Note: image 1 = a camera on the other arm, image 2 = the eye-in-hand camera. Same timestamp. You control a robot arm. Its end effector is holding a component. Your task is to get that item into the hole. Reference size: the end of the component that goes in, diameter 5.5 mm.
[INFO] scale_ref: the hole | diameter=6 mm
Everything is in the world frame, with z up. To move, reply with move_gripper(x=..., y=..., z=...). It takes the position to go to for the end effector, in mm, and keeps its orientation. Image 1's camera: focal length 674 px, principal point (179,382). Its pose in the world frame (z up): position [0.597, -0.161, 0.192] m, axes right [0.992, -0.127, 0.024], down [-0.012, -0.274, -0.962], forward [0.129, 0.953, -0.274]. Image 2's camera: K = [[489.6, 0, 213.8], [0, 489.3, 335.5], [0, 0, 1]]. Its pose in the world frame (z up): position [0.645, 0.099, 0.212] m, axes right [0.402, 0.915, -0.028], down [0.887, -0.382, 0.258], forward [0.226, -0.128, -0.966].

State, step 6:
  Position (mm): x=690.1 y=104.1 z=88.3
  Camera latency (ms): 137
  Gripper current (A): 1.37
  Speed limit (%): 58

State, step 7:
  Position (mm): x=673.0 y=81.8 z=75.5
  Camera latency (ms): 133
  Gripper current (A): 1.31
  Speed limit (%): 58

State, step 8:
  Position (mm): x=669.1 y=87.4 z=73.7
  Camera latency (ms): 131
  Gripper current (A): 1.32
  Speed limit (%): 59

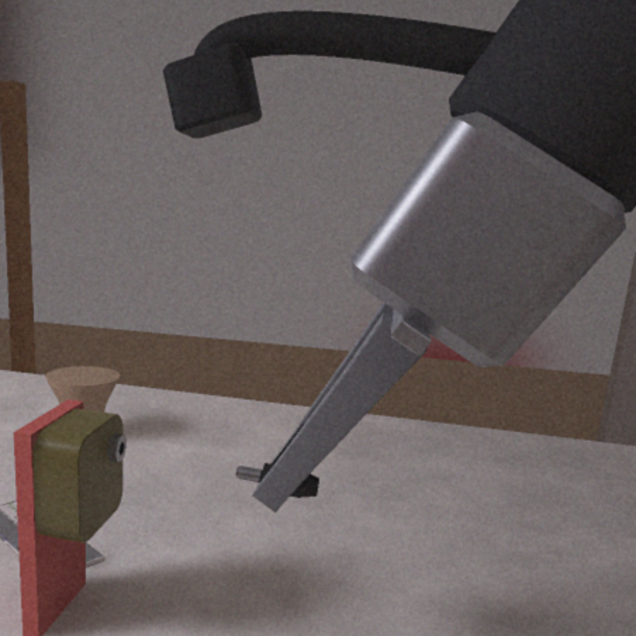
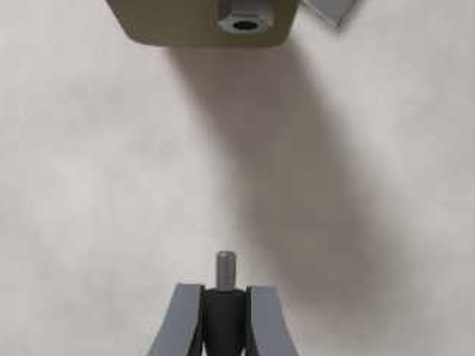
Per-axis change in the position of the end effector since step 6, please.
x=-21.0 y=-16.7 z=-14.6
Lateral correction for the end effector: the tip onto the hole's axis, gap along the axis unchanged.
move_gripper(x=670.3, y=89.8, z=75.3)
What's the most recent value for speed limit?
59%
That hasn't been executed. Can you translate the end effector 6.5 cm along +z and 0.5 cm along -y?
move_gripper(x=669.1, y=82.4, z=138.7)
